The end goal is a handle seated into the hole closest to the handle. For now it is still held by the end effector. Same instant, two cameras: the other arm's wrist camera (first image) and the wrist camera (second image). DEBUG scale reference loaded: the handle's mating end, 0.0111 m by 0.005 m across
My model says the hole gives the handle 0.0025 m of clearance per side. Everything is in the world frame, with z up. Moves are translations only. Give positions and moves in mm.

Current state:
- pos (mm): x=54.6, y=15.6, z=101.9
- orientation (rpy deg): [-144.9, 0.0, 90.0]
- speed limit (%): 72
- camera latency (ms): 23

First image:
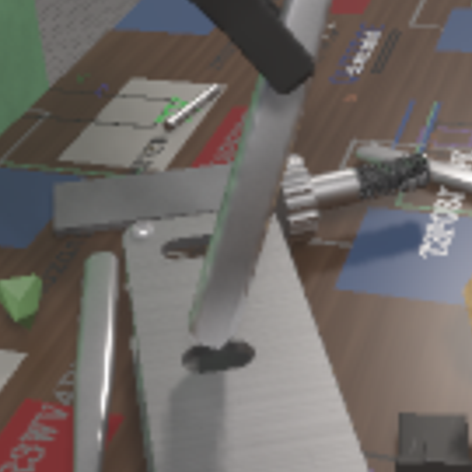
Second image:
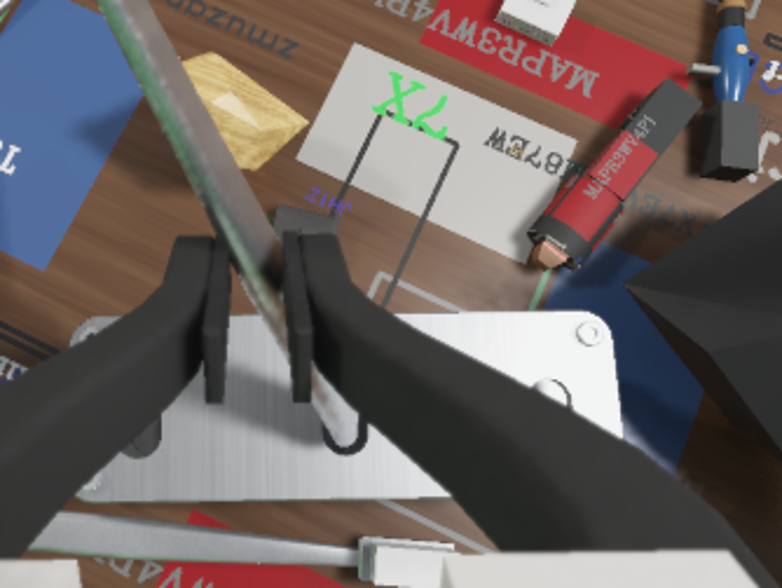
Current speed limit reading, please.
72%
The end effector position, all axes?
x=54.6, y=15.6, z=101.9
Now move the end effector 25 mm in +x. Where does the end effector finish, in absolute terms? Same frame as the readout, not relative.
x=79.6, y=15.6, z=101.9
